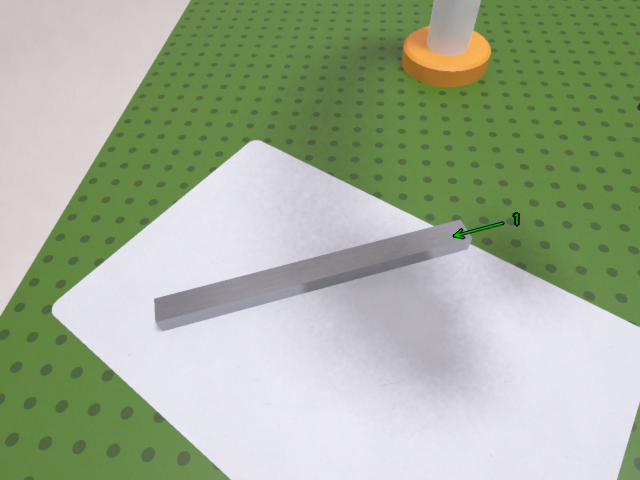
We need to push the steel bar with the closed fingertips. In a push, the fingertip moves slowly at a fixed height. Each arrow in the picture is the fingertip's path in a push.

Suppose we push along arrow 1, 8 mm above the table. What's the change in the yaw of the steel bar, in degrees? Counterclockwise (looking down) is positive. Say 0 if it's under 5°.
0

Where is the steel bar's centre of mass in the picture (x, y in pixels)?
[318, 272]
